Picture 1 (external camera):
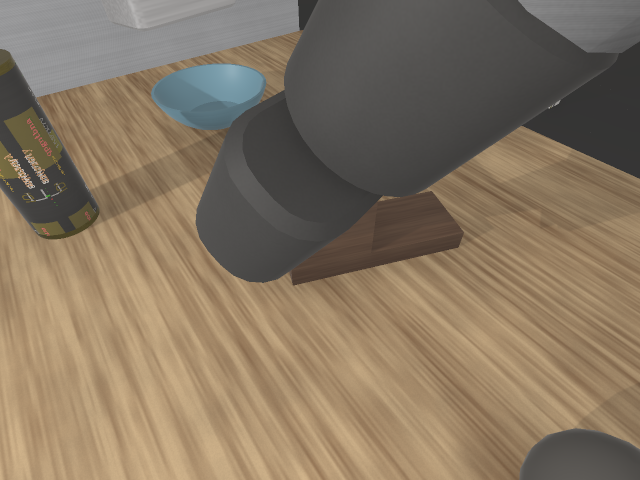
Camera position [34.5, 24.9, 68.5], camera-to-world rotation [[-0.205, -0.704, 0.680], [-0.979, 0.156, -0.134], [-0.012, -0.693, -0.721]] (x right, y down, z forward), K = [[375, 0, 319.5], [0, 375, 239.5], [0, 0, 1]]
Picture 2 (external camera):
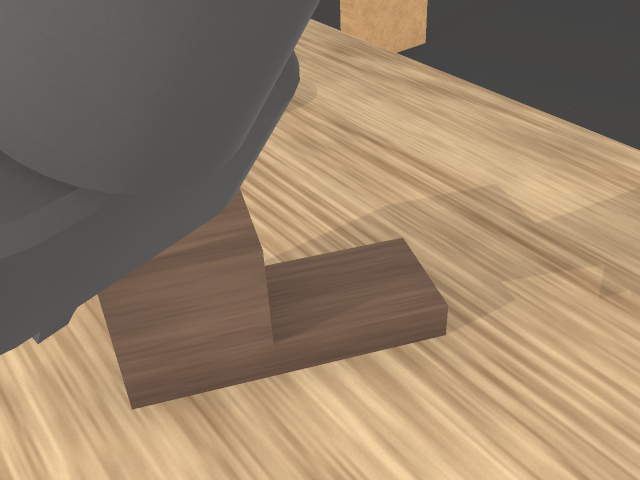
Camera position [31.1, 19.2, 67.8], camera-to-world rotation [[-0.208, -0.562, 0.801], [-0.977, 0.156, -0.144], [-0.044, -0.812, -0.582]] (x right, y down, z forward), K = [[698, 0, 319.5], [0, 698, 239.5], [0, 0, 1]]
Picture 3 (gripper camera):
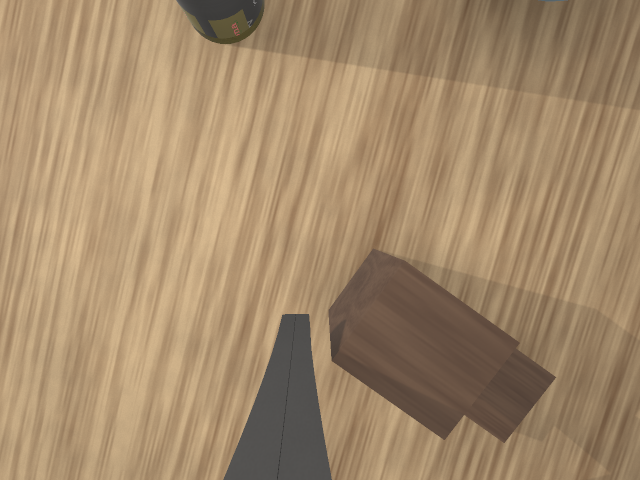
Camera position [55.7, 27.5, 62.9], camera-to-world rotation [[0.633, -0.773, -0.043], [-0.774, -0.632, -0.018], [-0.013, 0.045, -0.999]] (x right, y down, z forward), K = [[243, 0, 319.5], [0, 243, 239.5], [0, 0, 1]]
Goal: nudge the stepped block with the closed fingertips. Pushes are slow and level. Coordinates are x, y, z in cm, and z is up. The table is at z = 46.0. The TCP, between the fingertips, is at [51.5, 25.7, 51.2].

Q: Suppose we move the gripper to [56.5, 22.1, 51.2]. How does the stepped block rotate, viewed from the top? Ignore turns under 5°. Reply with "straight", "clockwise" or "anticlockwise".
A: clockwise

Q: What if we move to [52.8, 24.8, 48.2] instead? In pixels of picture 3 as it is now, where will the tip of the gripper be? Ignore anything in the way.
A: [327, 295]

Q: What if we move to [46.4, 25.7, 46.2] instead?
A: [258, 348]

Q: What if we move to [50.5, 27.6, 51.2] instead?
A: [254, 311]
